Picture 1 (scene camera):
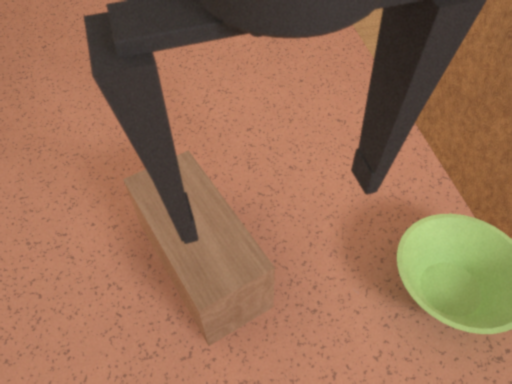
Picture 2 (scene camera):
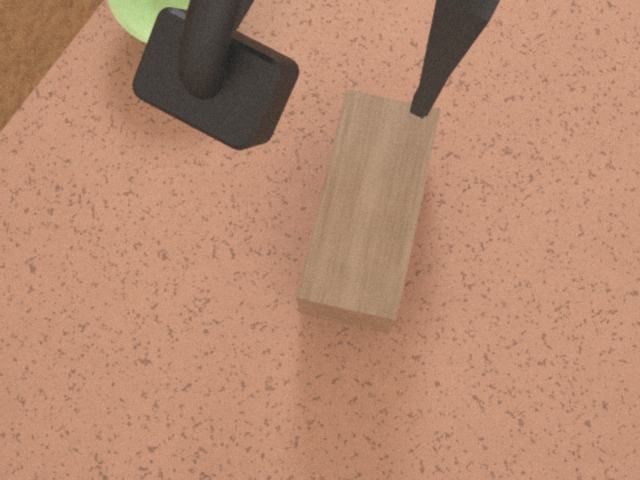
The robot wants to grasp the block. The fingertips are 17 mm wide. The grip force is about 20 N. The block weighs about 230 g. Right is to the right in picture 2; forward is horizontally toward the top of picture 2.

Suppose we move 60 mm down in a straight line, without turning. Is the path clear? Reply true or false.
false
